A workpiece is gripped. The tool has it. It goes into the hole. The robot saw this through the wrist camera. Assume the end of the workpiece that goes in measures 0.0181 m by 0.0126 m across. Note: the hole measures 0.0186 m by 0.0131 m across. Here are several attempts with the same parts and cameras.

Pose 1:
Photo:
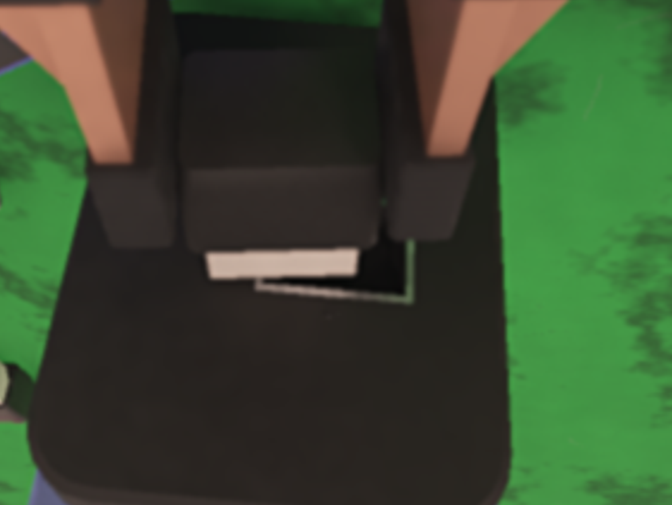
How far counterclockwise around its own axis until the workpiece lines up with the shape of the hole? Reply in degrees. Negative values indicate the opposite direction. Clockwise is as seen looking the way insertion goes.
-7
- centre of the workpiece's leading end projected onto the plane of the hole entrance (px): (281,236)
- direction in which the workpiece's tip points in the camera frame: [-0.01, 0.57, 0.82]

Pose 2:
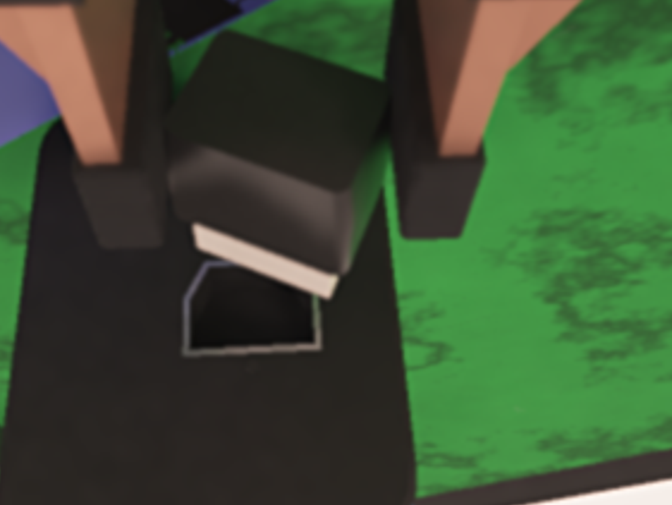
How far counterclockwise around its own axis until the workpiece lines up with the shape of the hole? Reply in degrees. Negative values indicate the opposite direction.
+25
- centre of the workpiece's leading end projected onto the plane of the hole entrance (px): (283,297)
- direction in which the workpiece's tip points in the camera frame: [-0.01, 0.57, 0.82]

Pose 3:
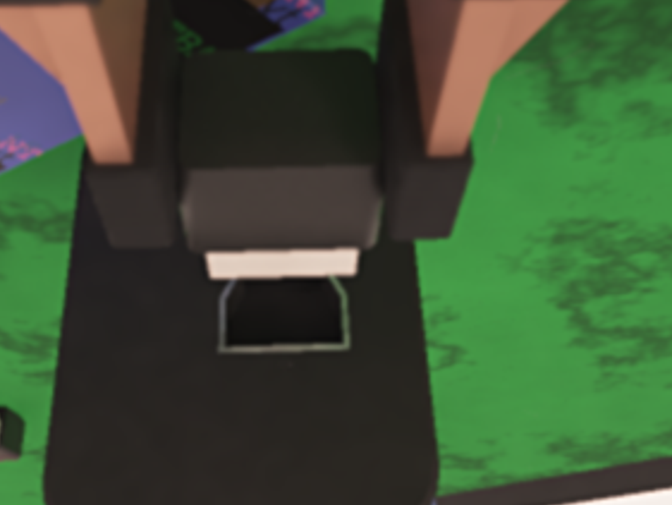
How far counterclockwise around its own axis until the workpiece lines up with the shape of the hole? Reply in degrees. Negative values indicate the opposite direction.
0
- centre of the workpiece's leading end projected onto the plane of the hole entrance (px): (283,315)
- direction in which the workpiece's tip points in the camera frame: [-0.01, 0.57, 0.82]

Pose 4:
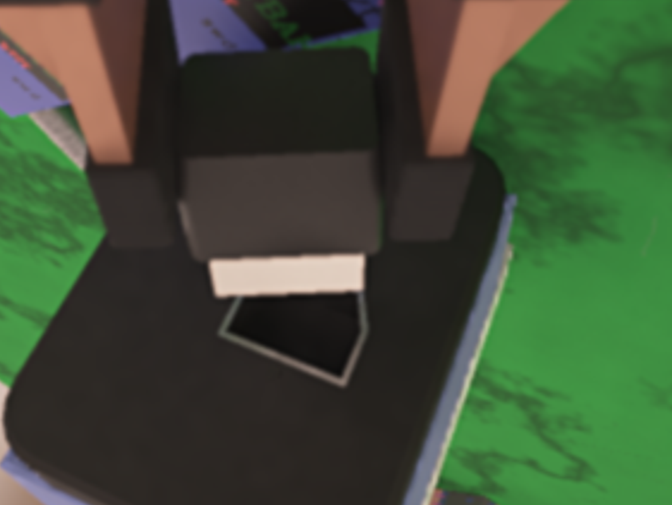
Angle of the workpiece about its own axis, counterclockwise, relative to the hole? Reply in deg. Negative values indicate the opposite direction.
+26
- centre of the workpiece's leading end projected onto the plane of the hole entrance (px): (300,315)
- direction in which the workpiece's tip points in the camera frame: [0.03, 0.67, 0.74]

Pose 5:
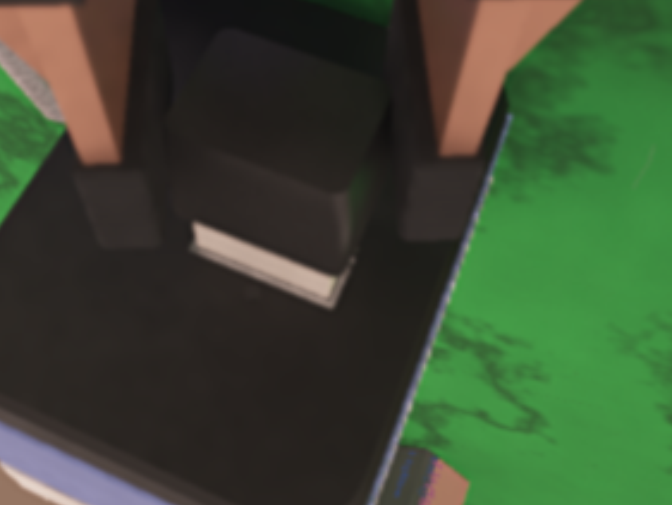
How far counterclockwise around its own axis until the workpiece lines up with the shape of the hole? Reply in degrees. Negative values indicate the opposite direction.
0
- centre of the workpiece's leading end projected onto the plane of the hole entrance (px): (282,231)
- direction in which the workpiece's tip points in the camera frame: [-0.01, 0.57, 0.82]

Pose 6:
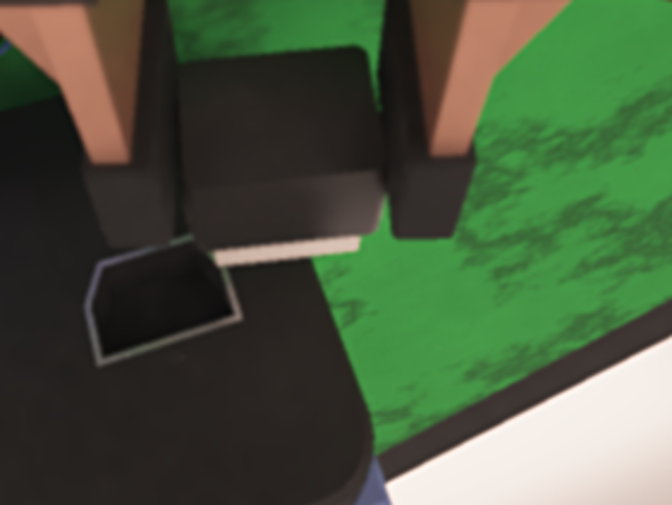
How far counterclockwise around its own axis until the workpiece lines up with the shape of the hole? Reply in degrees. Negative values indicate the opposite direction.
+13
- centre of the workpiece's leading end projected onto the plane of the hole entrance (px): (283,252)
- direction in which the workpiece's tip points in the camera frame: [-0.01, 0.47, 0.88]

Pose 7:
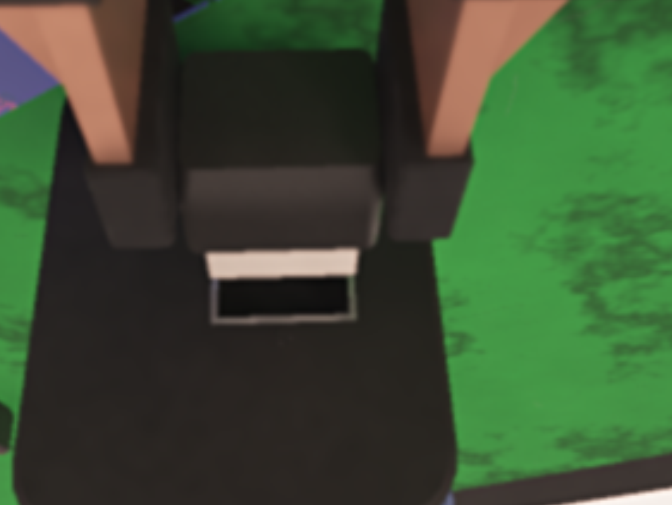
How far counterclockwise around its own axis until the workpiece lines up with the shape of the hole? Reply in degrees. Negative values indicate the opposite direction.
0
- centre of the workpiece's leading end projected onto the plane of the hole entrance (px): (282,272)
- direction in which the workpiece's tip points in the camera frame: [-0.01, 0.57, 0.82]

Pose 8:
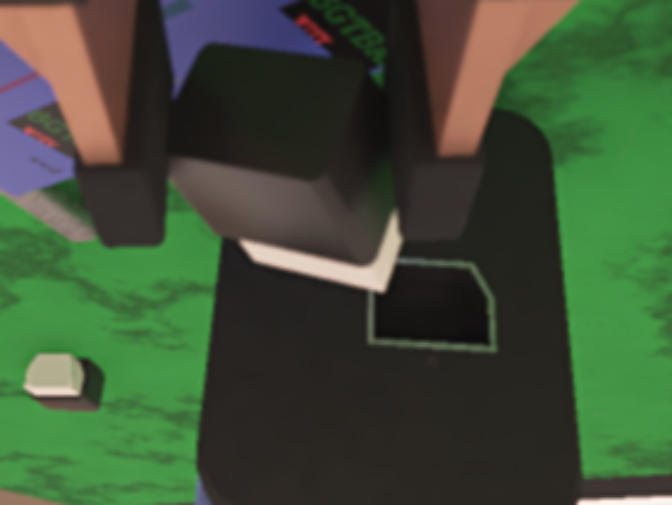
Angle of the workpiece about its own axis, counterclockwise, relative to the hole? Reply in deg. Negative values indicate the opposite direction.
-17
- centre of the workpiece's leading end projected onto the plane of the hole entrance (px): (327,317)
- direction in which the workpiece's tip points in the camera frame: [0.30, 0.57, 0.77]
